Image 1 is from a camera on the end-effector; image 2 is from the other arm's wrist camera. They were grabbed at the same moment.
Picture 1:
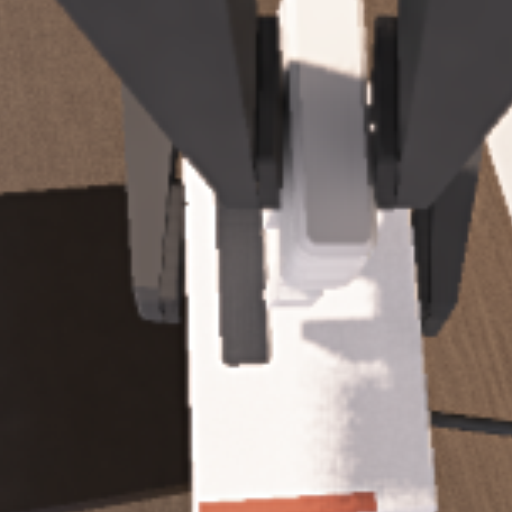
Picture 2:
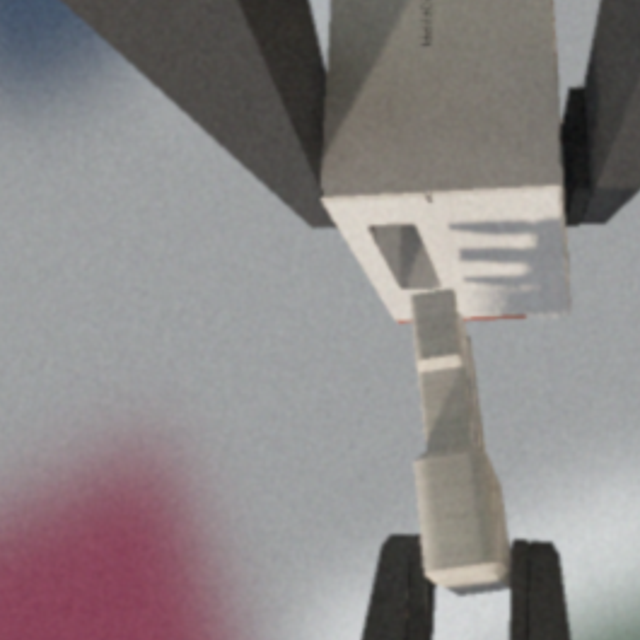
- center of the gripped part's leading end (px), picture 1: (284, 209)
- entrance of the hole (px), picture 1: (242, 253)
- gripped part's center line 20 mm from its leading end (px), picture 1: (310, 155)
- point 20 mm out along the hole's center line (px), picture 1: (243, 207)
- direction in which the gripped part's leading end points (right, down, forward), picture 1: [-0.18, 0.42, 0.89]
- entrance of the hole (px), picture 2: (407, 259)
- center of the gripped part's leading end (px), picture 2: (442, 319)
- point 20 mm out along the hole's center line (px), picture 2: (405, 397)
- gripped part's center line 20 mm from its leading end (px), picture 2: (460, 465)
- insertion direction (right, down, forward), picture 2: [-0.01, -0.90, 0.44]
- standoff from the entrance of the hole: 9.9 mm
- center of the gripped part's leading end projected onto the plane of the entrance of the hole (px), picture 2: (442, 251)
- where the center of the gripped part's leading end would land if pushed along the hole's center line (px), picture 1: (282, 232)

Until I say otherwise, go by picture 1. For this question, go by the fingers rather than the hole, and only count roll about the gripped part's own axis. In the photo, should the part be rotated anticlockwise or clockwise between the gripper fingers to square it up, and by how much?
It should be rotated 3° clockwise between the fingers.

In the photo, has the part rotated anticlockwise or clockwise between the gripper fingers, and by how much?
It has rotated 3° anticlockwise between the fingers.

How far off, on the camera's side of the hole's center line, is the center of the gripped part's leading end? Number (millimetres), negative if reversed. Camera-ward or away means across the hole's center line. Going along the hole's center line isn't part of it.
-3.4

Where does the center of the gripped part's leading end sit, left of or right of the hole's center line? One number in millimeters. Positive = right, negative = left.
5.2

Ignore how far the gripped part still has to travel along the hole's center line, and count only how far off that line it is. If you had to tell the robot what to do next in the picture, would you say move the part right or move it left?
I'd say move it left.

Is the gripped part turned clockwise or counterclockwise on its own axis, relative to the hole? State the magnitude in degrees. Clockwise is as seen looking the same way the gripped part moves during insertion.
1 degree clockwise

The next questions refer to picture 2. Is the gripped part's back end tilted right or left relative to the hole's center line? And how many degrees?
7 degrees right

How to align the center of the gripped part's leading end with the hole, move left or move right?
left

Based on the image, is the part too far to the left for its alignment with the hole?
No
